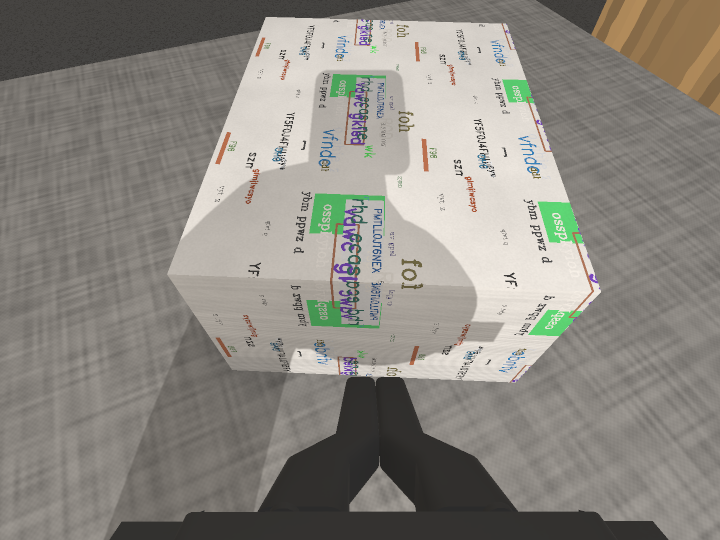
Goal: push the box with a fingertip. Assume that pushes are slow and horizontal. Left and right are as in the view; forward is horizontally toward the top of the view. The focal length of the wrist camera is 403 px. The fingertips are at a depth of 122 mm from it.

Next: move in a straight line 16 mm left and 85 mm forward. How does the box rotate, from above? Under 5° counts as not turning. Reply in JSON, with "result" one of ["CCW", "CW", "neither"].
{"result": "CW"}
